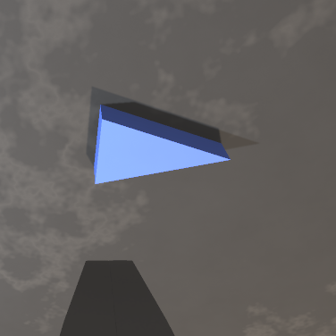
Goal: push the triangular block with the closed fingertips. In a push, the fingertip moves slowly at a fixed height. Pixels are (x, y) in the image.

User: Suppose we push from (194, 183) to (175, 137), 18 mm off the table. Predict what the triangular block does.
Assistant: It slides, and turns counterclockwise by about 30° (seen from above).
